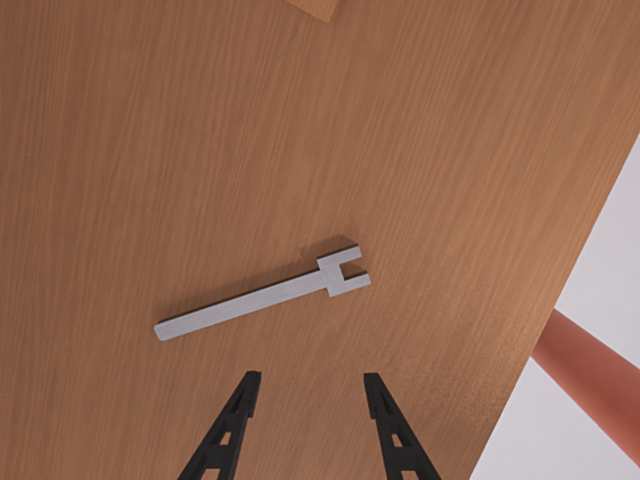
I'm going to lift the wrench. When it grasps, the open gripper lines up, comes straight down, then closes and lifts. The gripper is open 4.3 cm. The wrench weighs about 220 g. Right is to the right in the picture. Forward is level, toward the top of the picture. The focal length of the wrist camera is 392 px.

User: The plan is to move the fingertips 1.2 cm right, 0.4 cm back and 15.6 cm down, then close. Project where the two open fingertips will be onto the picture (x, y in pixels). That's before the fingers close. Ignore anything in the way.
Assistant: [302, 266] and [355, 267]

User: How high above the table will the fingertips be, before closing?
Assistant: 0.6 cm

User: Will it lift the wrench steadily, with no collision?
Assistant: Yes

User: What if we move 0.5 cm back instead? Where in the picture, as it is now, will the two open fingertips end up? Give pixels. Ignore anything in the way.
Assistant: [262, 385] and [363, 386]

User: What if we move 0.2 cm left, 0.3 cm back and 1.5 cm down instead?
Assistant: [262, 361] and [355, 363]

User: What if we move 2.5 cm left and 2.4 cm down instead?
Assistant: [216, 346] and [305, 347]
